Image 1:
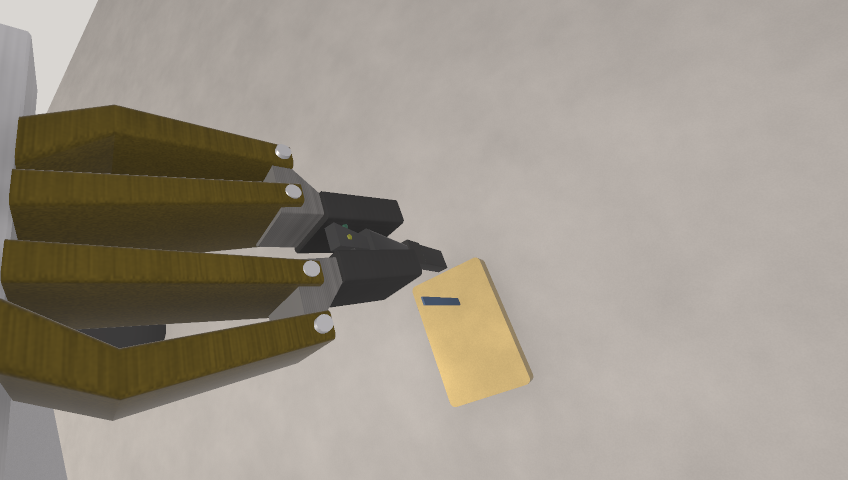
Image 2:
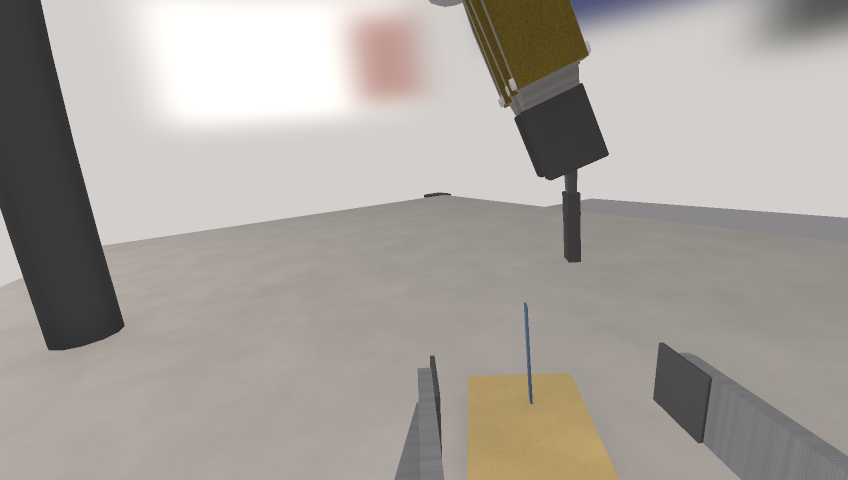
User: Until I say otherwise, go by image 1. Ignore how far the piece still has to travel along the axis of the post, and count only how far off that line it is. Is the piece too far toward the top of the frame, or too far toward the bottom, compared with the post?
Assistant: Too far toward the top

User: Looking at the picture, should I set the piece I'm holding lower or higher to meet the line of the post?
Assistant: lower

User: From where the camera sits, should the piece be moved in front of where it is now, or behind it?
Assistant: behind

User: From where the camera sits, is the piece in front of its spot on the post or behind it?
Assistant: in front

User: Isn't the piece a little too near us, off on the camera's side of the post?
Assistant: Yes
